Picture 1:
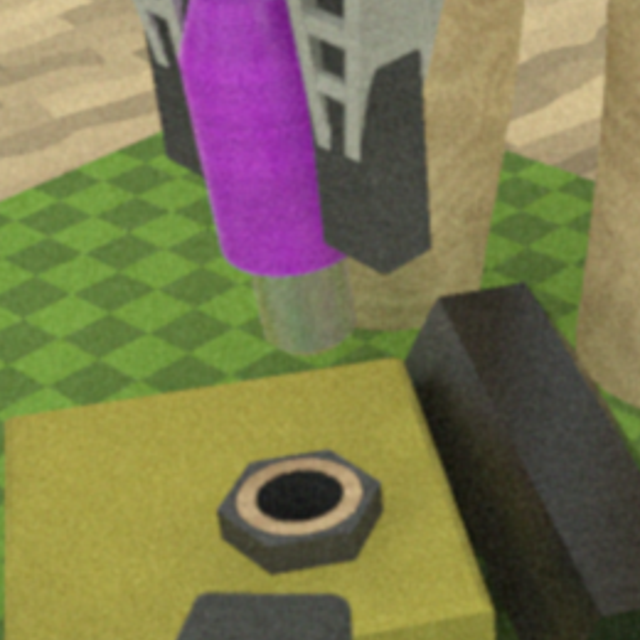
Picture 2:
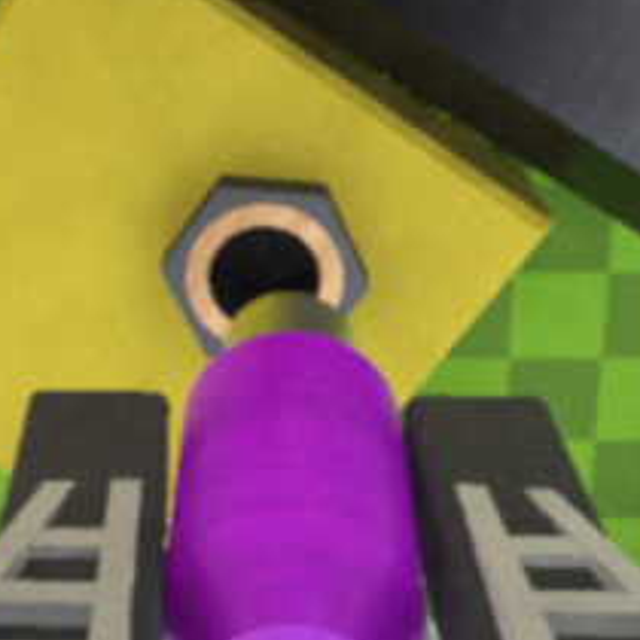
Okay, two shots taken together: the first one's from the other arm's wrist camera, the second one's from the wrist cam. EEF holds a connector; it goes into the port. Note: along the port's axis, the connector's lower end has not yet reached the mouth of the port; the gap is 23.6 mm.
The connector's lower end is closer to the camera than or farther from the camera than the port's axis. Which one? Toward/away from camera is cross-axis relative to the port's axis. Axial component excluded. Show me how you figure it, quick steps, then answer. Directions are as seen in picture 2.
Picture 2: leading end at (289, 342), port at (264, 279)
Picture 1: leading end at (312, 335), port at (299, 495)
Let g be the gap along the axis, d the offset away from picture 2's camera, and s the offset to the right in picture 2
s ≈ 2.6 mm
In picture 2 it looks 5.3 mm out along the axis: 0.35 g + 0.94 d - 0.02 s = 5.3
In picture 1 it looks 18.8 mm out along the axis: 0.8 g - 0.36 d - 0.48 s = 18.8
Solving: g = 23.7 mm, d = -3.1 mm
Answer: closer

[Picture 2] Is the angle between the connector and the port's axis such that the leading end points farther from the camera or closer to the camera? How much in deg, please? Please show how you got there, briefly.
If it were straight, the connector would be seen about 23° from end-on
It's seen about 28° from end-on
Its back end leans 28 - 23 = 5° farther from the camera, so its leading end points closer to the camera
Answer: closer, 5°

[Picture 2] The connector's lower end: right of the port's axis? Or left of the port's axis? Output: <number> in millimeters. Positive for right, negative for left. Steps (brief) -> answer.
Leading end at (289, 342), port at (264, 279)
Gap along the axis ≈ 23.6 mm
Pushed straight in, it lands at (290, 250)
Its miss has a component of 25.5 px right
Scale that way ≈ 9.93 px/mm
Offset = 25.5 / 9.93 = 2.6 mm
Answer: 2.6
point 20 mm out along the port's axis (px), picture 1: (281, 364)
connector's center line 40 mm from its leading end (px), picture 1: (252, 22)
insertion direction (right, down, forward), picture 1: [0.02, 0.80, 0.61]
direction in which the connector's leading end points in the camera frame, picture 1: [0.06, 0.75, 0.66]
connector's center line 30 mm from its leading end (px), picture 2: (291, 551)
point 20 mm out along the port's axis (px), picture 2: (259, 358)
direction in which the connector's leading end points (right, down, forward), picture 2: [0.08, -0.44, 0.90]
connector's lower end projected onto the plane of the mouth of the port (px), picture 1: (331, 492)
